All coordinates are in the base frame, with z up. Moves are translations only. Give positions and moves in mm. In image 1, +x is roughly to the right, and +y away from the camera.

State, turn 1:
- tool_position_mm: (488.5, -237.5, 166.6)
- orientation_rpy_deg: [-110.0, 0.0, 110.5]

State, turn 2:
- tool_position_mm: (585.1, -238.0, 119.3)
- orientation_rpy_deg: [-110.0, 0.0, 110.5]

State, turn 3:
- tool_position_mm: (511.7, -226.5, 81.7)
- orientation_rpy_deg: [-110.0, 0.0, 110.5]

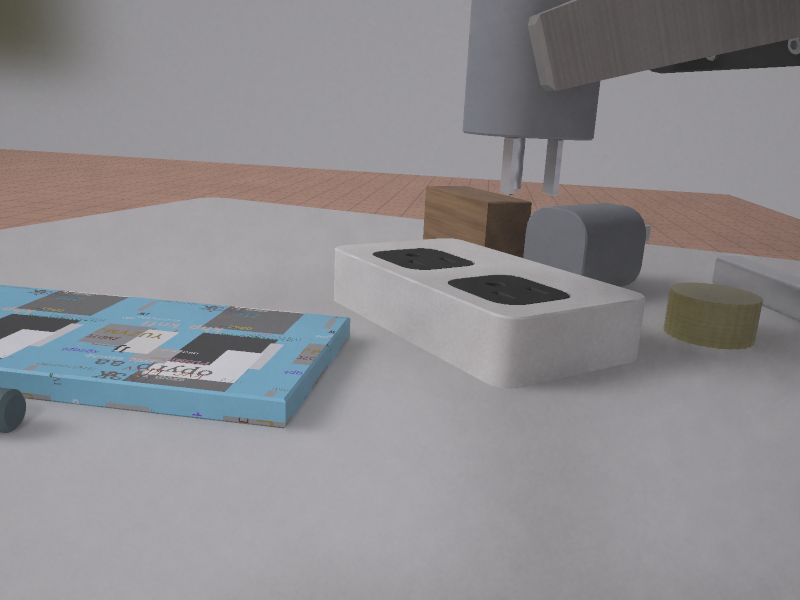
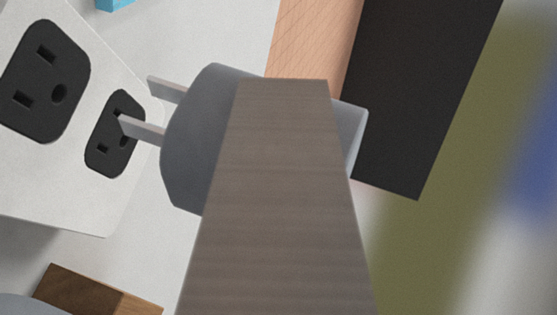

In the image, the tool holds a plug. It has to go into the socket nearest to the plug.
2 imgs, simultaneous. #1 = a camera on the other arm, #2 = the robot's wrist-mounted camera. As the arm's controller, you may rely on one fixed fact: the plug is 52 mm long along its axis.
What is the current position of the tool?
(511.7, -226.5, 81.7)
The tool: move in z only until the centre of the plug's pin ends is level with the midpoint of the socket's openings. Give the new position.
(511.7, -226.5, 53.6)
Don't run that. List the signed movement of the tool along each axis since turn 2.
(-73.4, 11.5, -37.6)
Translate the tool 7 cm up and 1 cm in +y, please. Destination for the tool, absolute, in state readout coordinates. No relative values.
(511.7, -216.5, 151.7)
